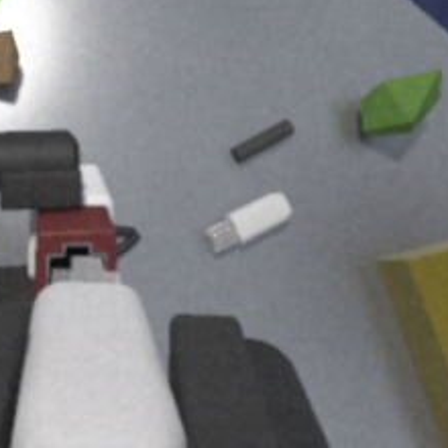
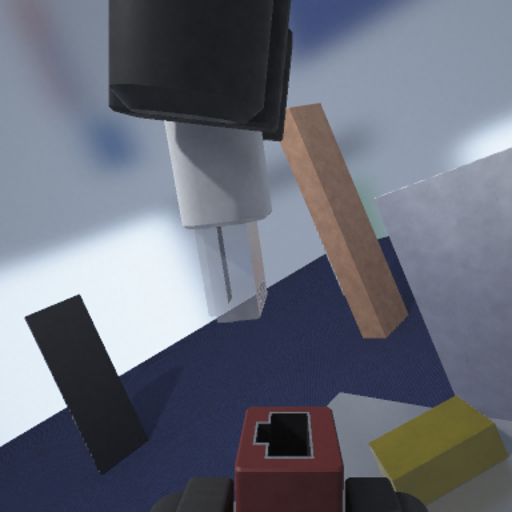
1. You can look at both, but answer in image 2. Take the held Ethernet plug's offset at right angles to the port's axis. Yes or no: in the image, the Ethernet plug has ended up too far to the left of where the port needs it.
Yes

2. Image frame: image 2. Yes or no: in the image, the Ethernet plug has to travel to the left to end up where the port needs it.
No

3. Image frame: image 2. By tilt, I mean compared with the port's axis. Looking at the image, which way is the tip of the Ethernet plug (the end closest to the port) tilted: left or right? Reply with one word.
right

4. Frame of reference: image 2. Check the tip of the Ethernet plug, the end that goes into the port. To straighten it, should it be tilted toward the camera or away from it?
Toward the camera

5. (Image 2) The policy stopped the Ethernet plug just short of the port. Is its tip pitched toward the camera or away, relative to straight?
Its tip is pitched away from the camera.
